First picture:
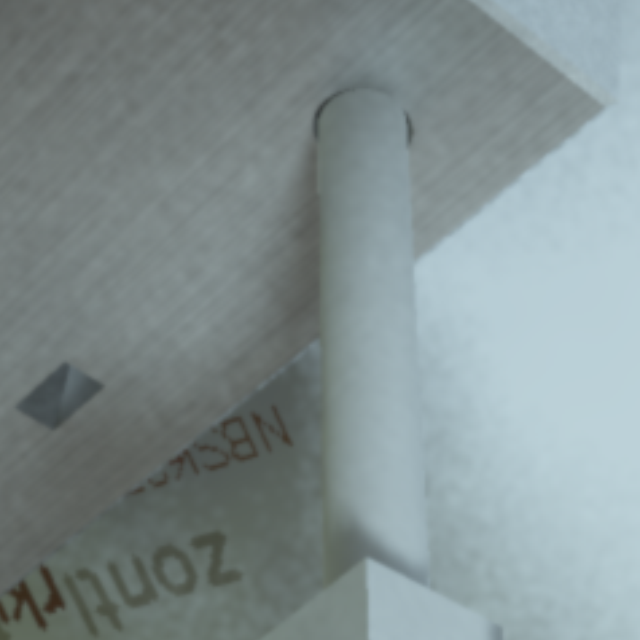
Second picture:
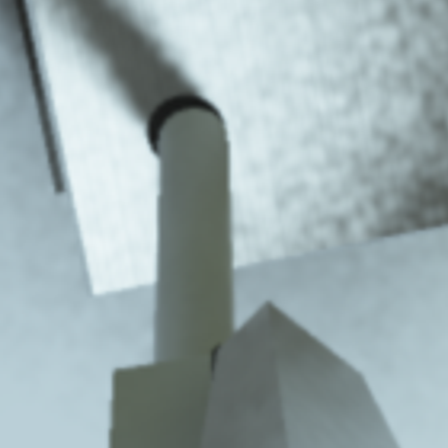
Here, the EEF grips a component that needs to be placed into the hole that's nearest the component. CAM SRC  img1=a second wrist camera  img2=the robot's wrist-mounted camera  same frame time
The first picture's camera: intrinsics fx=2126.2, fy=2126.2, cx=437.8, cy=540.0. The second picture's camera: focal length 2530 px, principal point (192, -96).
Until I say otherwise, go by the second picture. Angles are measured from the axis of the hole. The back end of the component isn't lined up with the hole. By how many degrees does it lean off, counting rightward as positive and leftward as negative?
-5°

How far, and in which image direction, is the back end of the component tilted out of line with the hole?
5° to the left

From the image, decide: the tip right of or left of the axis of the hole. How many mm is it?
right, 0.4 mm

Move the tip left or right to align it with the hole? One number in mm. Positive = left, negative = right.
+0.4

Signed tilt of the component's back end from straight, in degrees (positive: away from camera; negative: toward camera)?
+4°

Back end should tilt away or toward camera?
toward

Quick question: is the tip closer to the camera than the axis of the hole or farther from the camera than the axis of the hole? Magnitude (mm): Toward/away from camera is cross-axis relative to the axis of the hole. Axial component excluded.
farther, 0.5 mm

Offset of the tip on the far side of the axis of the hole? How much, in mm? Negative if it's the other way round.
+0.5
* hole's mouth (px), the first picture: (362, 129)
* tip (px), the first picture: (362, 124)
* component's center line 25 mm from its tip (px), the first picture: (374, 525)
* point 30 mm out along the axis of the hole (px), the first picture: (289, 625)
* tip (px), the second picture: (194, 141)
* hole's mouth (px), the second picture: (186, 132)
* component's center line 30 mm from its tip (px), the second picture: (194, 413)
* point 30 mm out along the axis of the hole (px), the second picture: (228, 351)
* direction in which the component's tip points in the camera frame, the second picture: [0.00, -0.35, 0.94]
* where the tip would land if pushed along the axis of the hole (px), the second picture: (193, 138)
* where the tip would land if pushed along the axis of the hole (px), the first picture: (363, 119)

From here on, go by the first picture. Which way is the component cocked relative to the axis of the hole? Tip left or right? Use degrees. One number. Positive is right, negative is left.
-6

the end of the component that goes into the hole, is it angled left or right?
left
